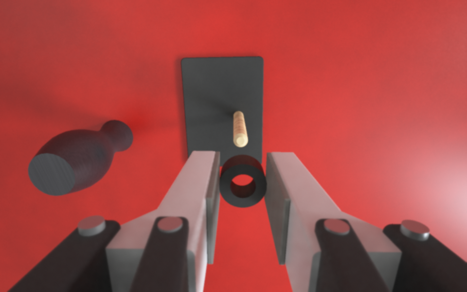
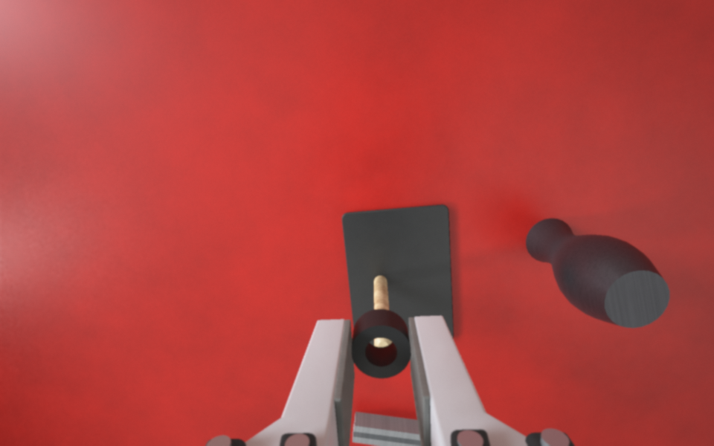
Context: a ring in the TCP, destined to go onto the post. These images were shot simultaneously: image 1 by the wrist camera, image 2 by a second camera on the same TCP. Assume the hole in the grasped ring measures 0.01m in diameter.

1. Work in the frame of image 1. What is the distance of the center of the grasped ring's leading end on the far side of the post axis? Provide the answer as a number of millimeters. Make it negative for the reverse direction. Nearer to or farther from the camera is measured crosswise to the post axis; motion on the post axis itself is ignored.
+11.7
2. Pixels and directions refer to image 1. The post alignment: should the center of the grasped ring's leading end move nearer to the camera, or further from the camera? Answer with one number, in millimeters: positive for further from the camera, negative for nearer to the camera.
-11.7
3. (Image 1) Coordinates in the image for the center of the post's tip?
[240, 141]
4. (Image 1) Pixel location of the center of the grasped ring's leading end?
[242, 174]
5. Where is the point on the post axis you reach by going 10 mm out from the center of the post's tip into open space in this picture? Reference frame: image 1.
[241, 147]
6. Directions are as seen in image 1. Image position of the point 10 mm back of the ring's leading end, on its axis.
[242, 185]
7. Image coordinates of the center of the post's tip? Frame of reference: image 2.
[383, 345]
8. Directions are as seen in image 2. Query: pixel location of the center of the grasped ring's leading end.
[380, 333]
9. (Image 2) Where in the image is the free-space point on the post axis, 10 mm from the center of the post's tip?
[383, 361]
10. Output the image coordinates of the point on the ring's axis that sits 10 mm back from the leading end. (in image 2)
[381, 350]
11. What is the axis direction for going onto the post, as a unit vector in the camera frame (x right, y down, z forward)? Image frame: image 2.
[0.04, -0.25, 0.97]
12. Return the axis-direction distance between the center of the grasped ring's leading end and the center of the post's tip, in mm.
11.4
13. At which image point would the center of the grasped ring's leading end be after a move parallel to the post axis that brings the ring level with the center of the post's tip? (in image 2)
[380, 317]
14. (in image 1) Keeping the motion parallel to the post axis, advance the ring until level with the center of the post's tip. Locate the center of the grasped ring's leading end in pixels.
[241, 164]
